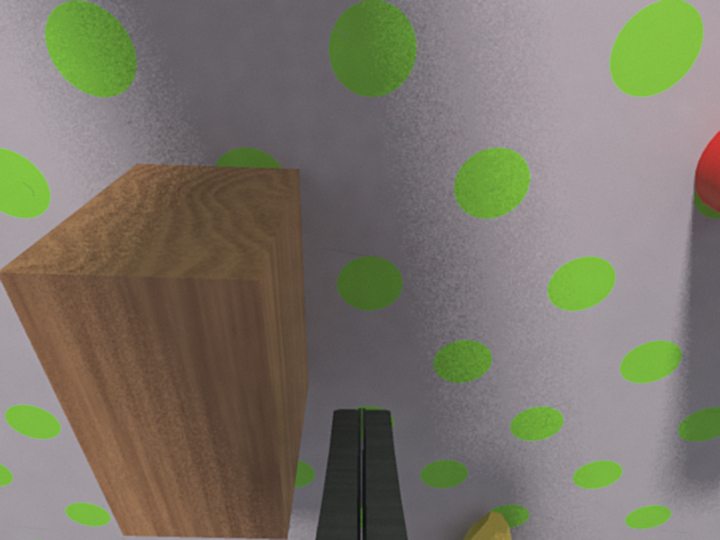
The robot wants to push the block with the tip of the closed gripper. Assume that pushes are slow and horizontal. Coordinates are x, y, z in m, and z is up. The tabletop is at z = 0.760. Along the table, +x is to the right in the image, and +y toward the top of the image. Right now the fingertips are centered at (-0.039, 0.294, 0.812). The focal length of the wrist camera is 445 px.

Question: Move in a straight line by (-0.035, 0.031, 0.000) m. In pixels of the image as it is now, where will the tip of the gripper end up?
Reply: (205, 320)

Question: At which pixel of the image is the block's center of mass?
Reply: (212, 350)

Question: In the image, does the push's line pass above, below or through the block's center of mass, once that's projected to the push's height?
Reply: Above it

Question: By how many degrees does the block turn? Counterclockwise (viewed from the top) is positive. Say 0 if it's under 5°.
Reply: 26

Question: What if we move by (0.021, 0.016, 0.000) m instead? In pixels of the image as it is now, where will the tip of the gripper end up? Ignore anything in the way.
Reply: (451, 372)

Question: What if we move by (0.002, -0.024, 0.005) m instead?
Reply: (367, 488)

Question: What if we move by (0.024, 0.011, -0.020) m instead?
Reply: (448, 332)

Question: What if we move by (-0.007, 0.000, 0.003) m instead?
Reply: (334, 424)

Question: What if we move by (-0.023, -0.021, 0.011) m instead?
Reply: (275, 501)

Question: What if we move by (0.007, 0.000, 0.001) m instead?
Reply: (388, 420)

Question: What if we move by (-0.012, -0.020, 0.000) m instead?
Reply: (318, 463)
